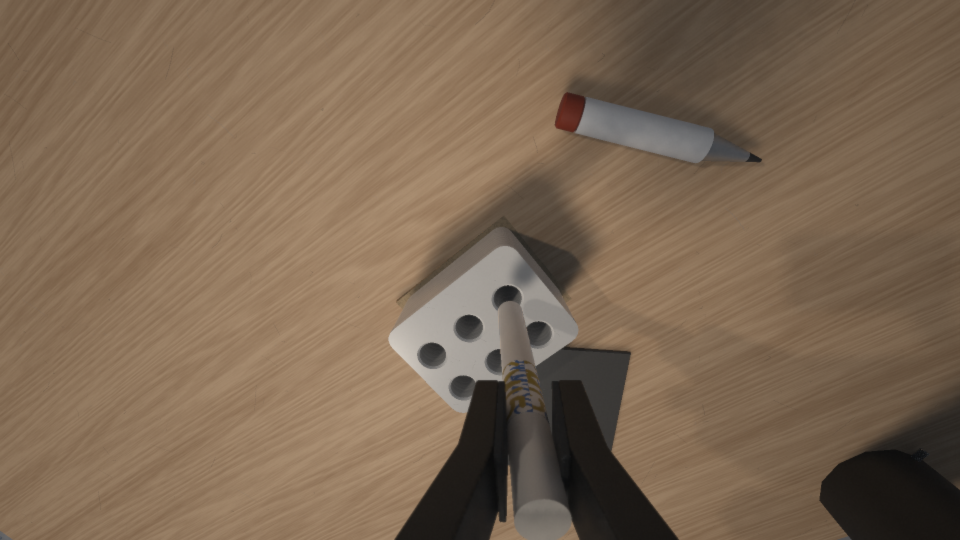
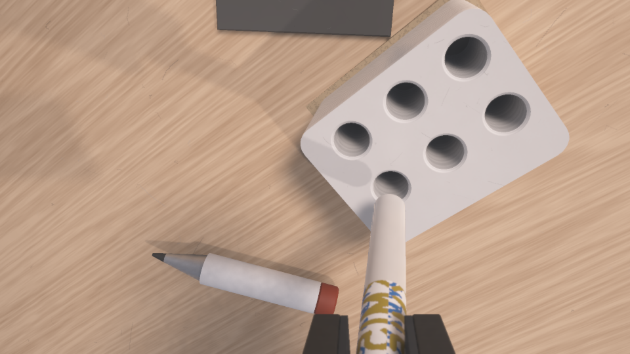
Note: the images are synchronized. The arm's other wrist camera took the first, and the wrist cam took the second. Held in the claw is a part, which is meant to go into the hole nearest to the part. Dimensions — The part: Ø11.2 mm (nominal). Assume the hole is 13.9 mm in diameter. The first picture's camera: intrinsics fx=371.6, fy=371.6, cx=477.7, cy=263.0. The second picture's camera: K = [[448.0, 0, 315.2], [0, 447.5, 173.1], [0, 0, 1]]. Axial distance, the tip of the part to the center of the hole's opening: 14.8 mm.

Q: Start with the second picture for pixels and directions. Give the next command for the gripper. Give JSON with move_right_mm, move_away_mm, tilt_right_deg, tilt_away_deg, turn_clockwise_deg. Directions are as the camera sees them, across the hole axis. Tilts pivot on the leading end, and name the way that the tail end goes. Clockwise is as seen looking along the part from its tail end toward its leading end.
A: {"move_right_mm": 0.1, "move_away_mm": 0.0, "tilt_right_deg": 0, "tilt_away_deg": 0, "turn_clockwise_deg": 0}
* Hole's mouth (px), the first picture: [507, 299]
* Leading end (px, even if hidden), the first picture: [509, 311]
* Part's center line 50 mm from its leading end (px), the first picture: [519, 375]
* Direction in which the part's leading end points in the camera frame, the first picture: [0.02, -0.29, 0.96]
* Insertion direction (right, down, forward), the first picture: [0.02, -0.29, 0.96]
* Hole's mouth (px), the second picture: [390, 188]
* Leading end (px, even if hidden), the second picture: [389, 206]
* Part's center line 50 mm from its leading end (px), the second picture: [384, 298]
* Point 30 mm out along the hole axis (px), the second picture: [388, 228]
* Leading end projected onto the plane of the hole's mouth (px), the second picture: [390, 188]
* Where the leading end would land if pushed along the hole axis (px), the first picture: [508, 299]
